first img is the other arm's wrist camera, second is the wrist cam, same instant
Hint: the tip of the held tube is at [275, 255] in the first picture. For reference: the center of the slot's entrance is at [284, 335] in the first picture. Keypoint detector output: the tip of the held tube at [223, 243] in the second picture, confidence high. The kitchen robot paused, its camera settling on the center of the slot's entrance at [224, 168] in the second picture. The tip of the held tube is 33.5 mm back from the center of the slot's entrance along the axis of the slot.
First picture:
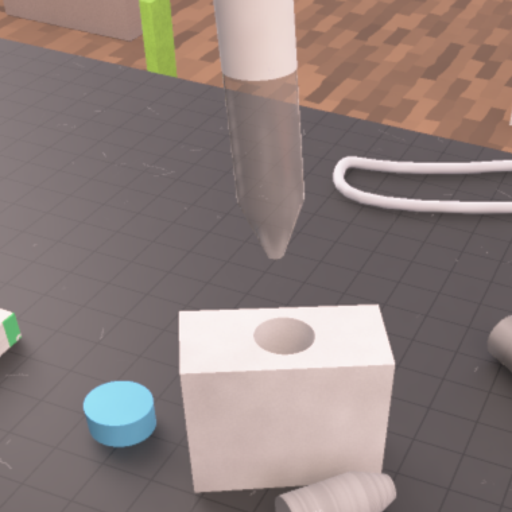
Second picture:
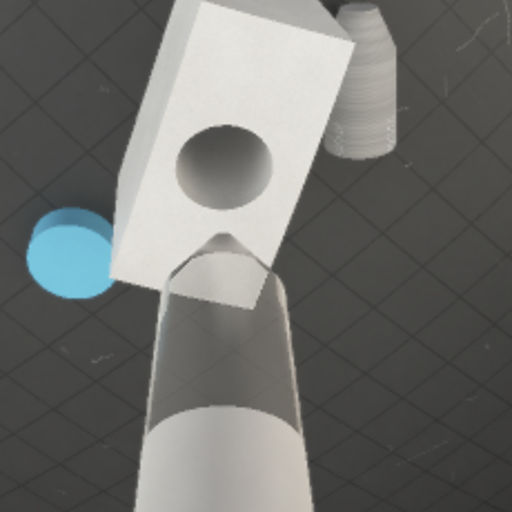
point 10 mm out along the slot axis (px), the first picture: [284, 313]
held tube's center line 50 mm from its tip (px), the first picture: [262, 108]
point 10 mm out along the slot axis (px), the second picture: [228, 186]
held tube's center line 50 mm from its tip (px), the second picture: [223, 405]
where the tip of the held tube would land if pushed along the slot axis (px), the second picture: [211, 176]
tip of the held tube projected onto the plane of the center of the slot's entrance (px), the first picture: [276, 332]

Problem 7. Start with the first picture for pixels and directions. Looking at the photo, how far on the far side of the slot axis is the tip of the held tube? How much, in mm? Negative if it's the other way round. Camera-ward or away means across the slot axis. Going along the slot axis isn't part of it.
2.1

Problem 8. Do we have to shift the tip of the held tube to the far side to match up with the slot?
no

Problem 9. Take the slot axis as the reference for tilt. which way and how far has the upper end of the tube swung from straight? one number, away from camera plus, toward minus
+4°

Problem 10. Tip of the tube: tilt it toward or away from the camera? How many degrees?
Away, 4°

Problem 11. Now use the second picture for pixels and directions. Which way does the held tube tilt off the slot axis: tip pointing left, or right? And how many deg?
right, 5°

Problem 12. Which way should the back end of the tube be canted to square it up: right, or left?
It should be canted right.

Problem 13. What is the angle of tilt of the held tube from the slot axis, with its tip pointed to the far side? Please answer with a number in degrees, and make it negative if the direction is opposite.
-2

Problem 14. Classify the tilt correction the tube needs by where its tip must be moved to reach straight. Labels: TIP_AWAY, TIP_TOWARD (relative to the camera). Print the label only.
TIP_AWAY
